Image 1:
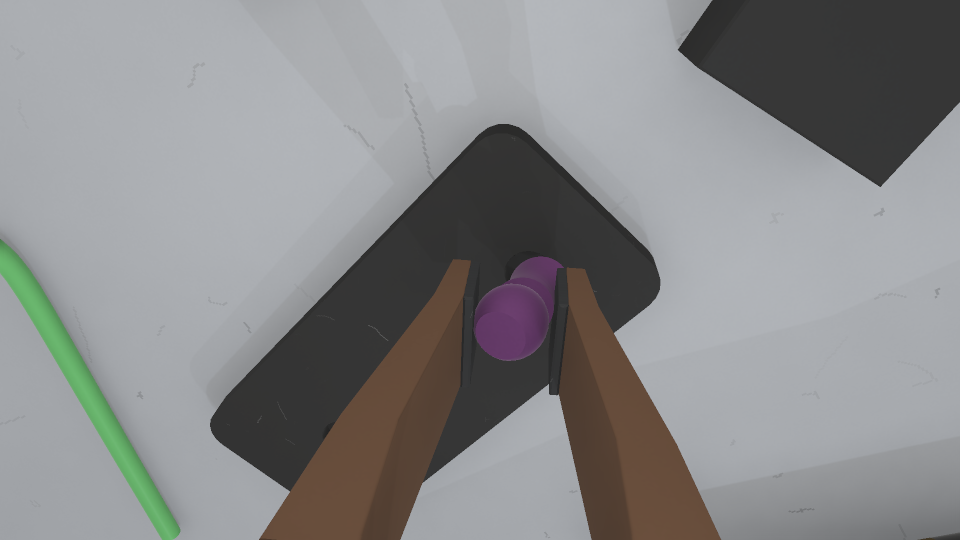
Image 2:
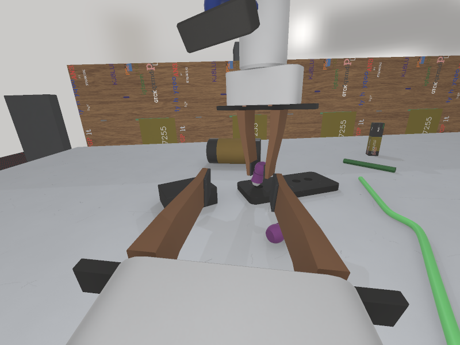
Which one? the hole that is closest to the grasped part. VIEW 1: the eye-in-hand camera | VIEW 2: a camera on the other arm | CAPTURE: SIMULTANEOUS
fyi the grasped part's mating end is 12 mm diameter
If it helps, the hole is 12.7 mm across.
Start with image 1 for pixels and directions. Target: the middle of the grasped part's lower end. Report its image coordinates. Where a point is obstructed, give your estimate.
(545, 277)
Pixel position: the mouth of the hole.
(528, 273)
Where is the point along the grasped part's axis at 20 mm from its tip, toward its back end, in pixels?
(520, 309)
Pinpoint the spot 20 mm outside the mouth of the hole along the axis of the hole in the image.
(526, 310)
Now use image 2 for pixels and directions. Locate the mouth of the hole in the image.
(258, 186)
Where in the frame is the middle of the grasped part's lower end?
(255, 184)
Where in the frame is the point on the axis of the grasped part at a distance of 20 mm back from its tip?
(259, 172)
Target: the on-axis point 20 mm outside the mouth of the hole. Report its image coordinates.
(258, 173)
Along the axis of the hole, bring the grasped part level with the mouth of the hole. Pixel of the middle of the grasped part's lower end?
(255, 186)
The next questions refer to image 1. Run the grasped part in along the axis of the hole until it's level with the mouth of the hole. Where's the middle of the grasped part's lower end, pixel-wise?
(545, 271)
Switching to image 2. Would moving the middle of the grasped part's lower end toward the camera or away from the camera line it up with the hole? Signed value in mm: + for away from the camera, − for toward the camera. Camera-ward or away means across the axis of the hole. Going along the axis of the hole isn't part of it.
-1
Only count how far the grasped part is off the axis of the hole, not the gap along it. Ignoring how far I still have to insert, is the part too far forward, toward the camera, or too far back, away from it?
It's too far back.
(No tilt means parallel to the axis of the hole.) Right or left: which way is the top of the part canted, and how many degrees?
Right, 15 degrees
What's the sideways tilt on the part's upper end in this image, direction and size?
Right, 15°
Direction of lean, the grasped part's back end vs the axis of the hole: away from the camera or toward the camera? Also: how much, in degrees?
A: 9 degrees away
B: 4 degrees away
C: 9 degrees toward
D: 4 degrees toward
C
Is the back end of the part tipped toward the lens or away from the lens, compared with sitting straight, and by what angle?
Toward the lens, 9°
